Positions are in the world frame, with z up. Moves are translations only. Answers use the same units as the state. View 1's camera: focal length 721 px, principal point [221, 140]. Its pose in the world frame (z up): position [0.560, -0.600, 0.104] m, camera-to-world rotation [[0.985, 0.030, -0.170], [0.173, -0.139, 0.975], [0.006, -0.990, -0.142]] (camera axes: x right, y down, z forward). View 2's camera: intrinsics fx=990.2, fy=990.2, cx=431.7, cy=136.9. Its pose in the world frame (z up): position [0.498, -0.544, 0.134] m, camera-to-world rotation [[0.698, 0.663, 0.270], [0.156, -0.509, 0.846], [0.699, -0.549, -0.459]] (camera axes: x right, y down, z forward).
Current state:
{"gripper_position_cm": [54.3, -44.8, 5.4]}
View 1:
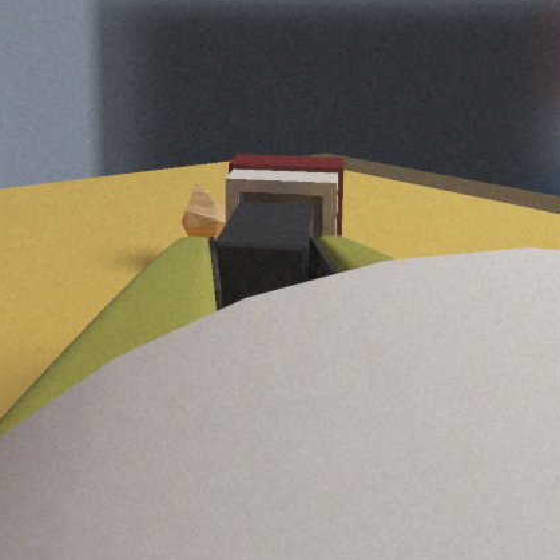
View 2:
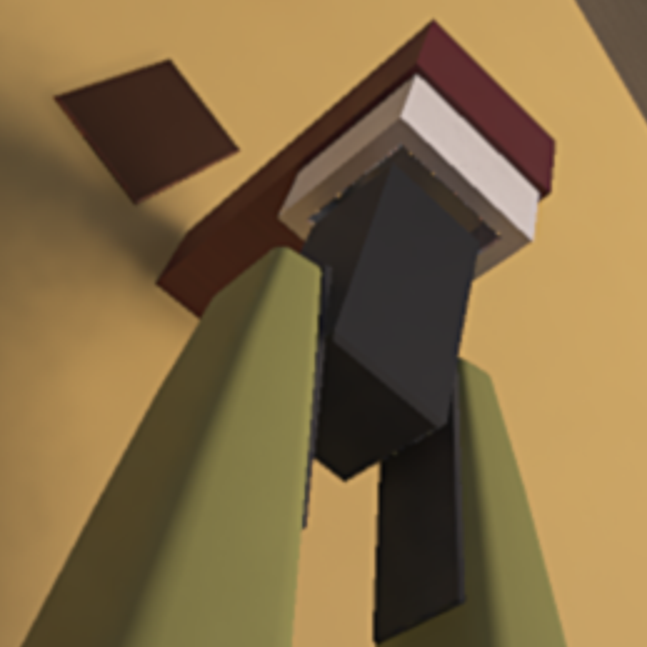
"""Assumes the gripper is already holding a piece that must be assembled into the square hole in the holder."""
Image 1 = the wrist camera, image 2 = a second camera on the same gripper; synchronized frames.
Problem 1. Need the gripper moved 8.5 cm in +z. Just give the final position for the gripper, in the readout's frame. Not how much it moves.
[54.3, -44.8, 13.9]
